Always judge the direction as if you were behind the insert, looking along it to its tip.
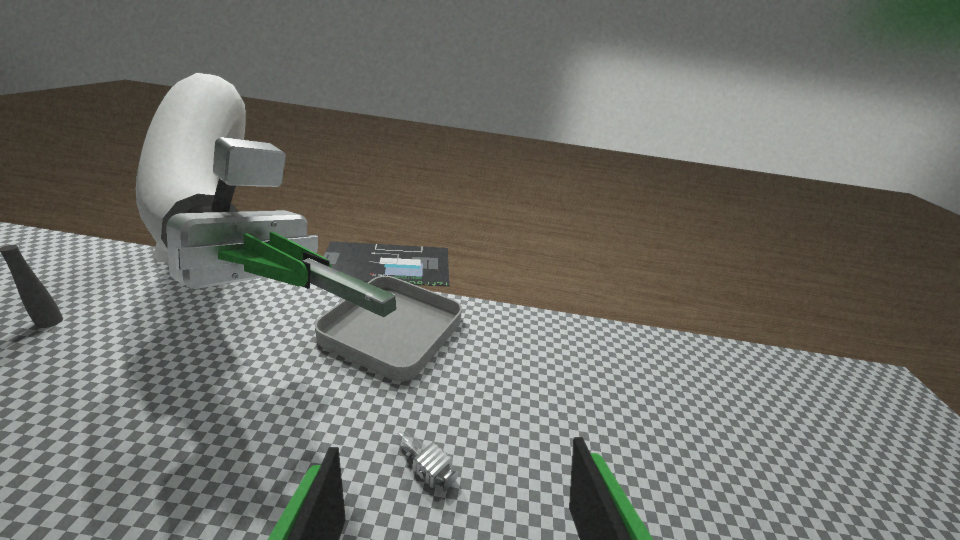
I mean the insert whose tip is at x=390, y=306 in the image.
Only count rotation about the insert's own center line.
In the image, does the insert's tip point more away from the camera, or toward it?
Toward
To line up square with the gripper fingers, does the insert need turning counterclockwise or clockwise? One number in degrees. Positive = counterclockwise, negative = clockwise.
15
